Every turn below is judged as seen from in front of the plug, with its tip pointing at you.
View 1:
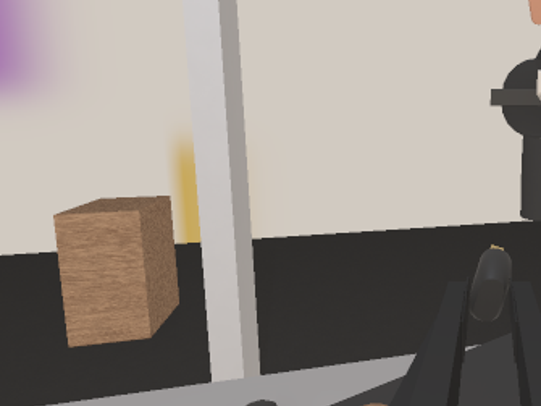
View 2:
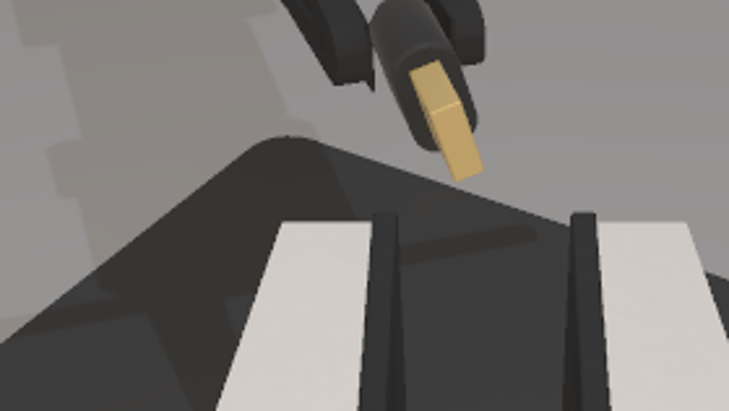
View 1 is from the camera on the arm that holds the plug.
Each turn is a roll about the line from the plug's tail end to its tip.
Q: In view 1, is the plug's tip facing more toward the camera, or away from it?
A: Away
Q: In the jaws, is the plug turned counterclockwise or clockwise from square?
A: Counterclockwise
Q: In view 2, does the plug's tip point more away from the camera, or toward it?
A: Toward
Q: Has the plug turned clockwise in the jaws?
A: No
